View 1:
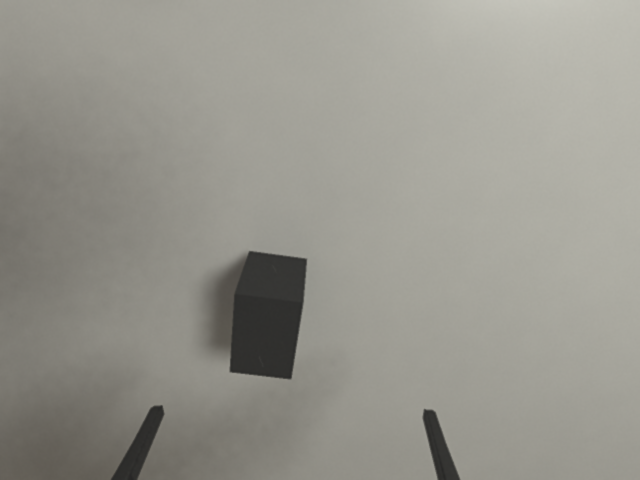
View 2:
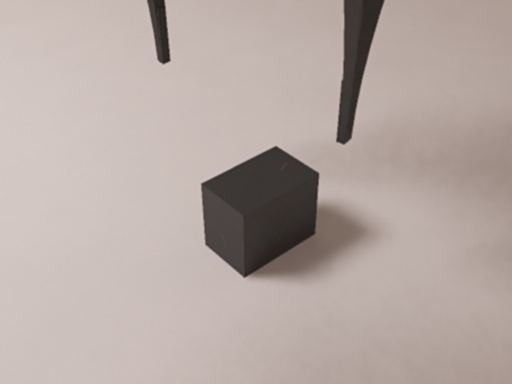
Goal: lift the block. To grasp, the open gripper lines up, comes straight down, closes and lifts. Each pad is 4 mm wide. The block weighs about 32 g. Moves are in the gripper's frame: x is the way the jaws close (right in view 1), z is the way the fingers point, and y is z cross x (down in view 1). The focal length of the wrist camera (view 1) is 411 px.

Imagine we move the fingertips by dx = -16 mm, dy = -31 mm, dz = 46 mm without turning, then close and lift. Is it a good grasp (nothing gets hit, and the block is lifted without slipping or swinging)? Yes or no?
No

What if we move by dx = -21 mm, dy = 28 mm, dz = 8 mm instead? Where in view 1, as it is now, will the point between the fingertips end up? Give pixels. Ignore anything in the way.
[242, 444]

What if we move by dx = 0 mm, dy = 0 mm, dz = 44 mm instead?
[300, 327]

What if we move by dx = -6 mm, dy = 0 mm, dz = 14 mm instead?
[279, 379]

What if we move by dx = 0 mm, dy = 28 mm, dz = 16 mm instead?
[297, 425]

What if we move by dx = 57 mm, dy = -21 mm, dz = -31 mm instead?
[509, 459]

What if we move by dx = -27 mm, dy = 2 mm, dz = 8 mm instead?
[220, 395]

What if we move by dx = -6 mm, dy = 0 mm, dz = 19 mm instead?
[280, 370]
